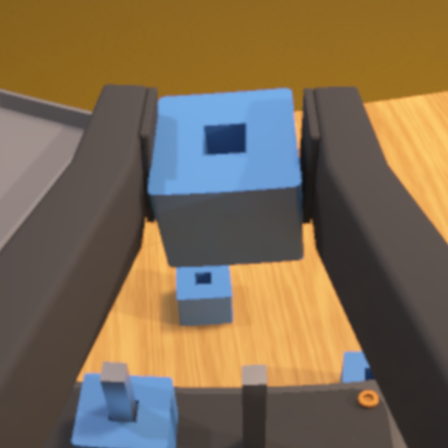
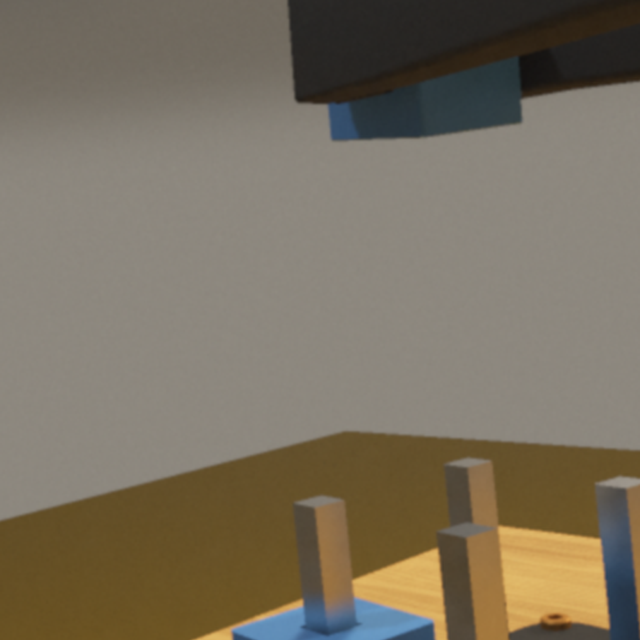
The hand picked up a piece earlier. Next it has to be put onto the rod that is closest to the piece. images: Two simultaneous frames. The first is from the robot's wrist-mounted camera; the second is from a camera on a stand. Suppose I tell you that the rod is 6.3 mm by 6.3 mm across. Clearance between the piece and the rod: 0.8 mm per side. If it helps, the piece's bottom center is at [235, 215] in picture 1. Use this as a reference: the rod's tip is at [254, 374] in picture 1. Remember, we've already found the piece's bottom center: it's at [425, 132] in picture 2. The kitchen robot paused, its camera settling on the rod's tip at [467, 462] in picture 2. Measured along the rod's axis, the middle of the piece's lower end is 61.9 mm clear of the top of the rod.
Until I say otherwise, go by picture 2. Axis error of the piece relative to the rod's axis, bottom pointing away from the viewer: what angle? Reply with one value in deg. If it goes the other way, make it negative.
7

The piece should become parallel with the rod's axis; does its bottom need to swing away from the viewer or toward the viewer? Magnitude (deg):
Toward, 7 degrees

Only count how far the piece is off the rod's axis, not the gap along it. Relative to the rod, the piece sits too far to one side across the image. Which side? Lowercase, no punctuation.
left

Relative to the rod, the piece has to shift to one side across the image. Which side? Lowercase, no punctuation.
right

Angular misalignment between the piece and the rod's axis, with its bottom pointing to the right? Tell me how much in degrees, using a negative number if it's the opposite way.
-1

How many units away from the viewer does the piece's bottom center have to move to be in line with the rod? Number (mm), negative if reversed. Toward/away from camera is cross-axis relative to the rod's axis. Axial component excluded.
4

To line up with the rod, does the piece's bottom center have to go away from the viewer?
Yes
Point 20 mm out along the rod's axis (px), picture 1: [254, 331]
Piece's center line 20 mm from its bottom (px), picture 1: [225, 146]
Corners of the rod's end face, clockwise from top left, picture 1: [241, 365], [266, 364], [267, 384], [241, 384]
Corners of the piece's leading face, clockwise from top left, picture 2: [328, 141], [427, 127], [525, 123], [422, 138]
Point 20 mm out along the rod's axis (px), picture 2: [457, 356]
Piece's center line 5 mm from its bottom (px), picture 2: [423, 105]
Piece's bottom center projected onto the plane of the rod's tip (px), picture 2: [459, 467]
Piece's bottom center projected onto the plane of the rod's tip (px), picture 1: [239, 379]

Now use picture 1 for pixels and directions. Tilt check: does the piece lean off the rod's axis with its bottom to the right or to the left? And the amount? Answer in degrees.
Right, 4 degrees

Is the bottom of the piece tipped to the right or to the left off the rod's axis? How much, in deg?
Right, 4 degrees
